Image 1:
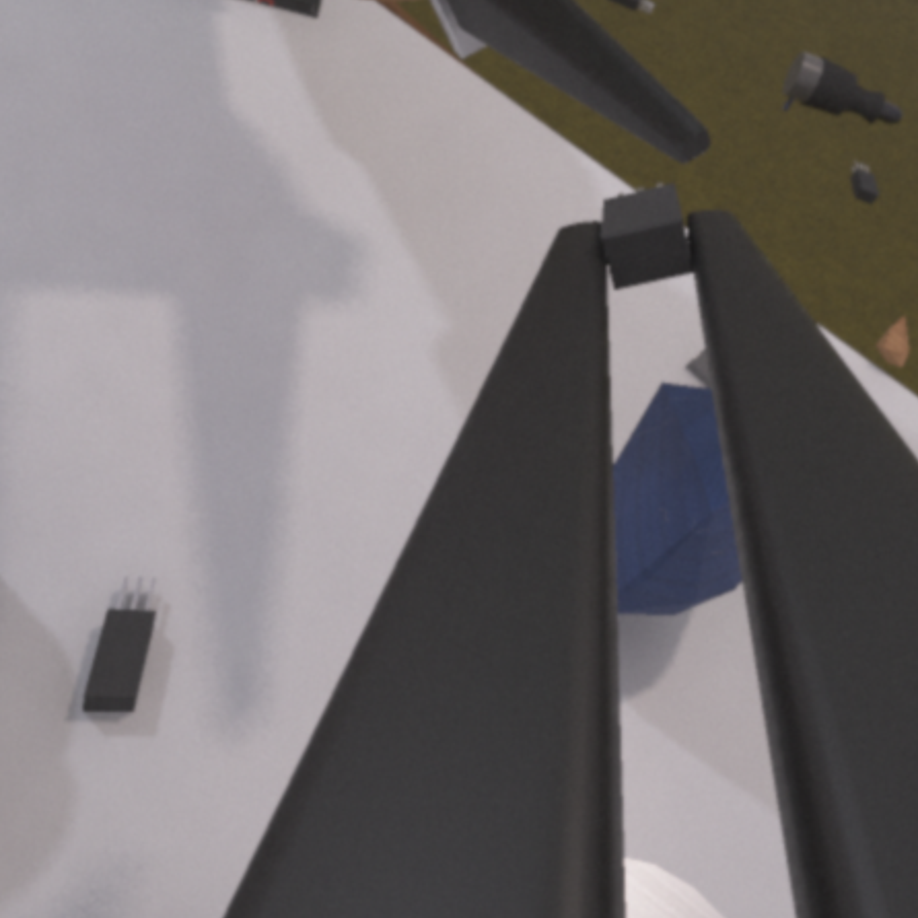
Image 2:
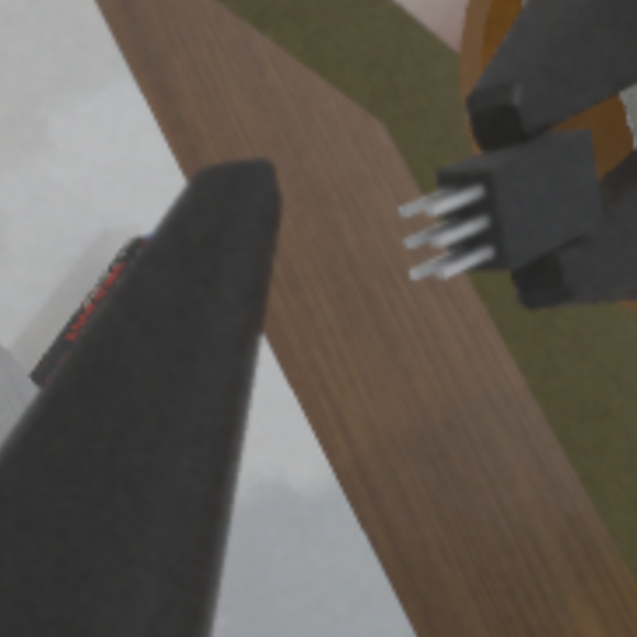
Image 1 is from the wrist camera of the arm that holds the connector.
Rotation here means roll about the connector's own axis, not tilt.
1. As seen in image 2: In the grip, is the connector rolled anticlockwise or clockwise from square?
Clockwise
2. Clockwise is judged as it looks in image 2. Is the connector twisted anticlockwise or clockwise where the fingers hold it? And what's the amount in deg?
8 degrees clockwise
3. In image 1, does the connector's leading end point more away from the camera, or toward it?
Away
